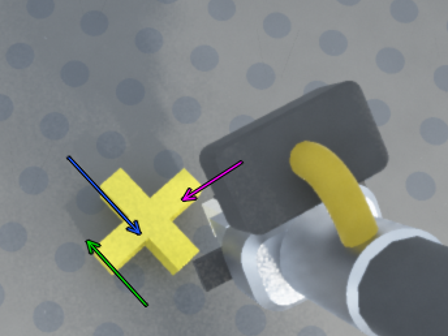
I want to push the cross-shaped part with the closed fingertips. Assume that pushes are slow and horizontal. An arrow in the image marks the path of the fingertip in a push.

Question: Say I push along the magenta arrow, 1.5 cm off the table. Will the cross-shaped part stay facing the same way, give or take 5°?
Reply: Yes

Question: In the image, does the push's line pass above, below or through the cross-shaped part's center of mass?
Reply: Through it

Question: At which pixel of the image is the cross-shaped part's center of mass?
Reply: [147, 222]

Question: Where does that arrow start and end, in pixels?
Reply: From [241, 162] to [183, 199]
